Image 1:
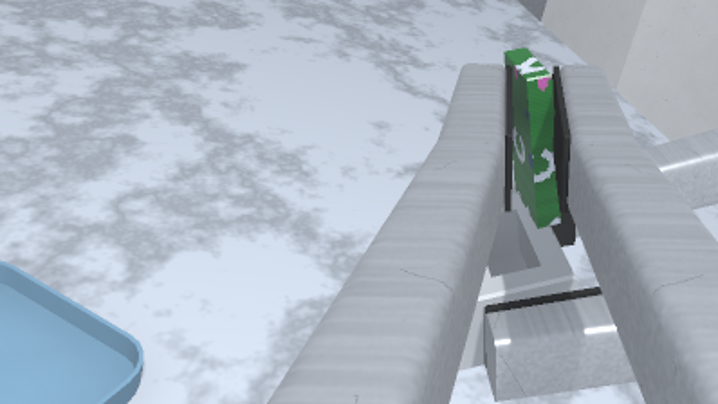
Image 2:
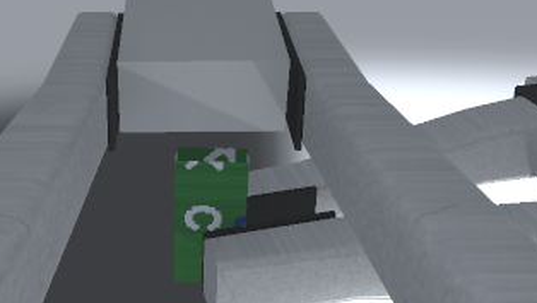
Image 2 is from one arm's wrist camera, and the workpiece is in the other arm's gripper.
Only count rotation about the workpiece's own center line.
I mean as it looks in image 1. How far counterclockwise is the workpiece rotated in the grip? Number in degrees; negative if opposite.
+17
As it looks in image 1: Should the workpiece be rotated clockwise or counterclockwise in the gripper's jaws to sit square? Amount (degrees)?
clockwise, 17 degrees
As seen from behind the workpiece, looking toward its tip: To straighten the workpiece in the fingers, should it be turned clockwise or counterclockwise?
clockwise
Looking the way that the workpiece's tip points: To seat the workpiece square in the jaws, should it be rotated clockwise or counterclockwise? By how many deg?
clockwise, 17 degrees
